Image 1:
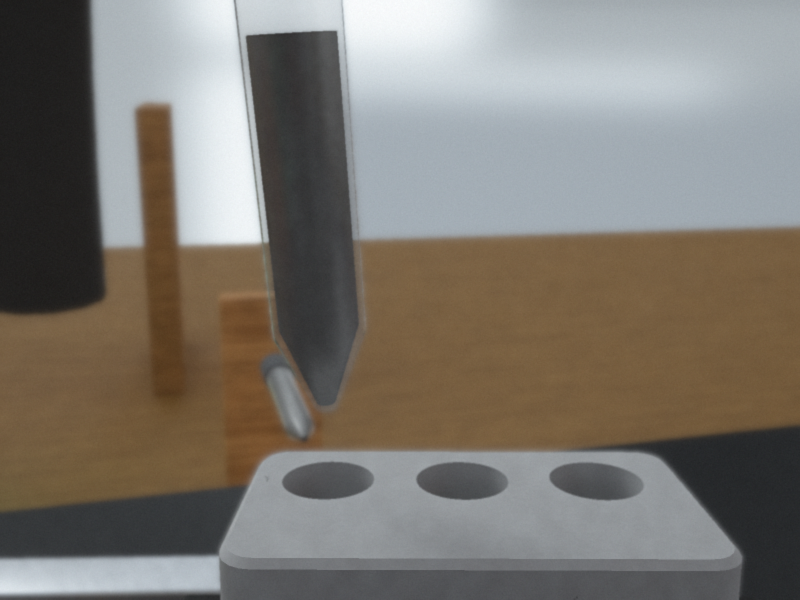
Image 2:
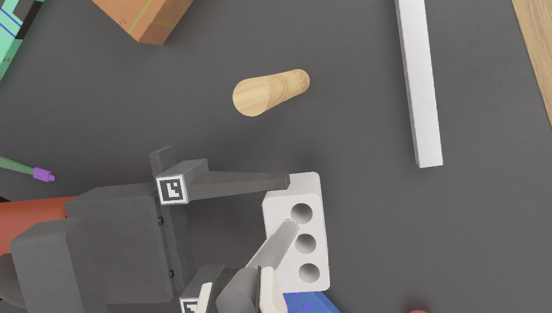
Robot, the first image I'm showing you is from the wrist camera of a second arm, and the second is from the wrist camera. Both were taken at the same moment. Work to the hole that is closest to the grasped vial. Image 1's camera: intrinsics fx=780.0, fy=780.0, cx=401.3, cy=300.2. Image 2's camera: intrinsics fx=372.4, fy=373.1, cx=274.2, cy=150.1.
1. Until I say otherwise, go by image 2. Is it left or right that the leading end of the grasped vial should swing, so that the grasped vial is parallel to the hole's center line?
left
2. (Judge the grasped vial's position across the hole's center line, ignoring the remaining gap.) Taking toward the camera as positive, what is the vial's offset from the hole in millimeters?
-1.3 mm
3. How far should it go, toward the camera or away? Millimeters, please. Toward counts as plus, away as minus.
+1.3 mm
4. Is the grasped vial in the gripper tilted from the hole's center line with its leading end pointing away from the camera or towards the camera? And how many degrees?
1° away
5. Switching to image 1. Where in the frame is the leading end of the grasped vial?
(326, 407)
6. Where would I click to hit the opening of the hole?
(328, 479)
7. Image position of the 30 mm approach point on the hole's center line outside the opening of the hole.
(324, 247)
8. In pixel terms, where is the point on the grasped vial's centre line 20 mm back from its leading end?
(311, 248)
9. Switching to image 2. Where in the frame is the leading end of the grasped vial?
(293, 222)
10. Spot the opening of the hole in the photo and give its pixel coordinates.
(301, 213)
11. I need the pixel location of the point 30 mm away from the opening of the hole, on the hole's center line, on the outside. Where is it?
(299, 237)
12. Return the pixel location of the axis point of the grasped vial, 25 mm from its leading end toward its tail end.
(280, 242)
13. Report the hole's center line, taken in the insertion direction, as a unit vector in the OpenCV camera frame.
[0.11, -0.19, 0.98]
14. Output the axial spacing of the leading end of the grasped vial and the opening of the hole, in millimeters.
10.9
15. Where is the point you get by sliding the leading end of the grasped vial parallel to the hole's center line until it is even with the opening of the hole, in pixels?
(294, 214)
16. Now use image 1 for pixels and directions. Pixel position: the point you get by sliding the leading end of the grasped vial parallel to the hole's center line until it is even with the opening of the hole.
(328, 492)
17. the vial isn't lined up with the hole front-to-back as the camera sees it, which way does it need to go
back, away from the camera
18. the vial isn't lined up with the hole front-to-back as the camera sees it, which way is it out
forward, toward the camera
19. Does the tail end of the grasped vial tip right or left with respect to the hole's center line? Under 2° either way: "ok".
left
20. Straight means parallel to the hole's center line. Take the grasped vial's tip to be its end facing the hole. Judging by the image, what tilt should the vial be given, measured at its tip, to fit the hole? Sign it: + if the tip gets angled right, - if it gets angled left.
-4°
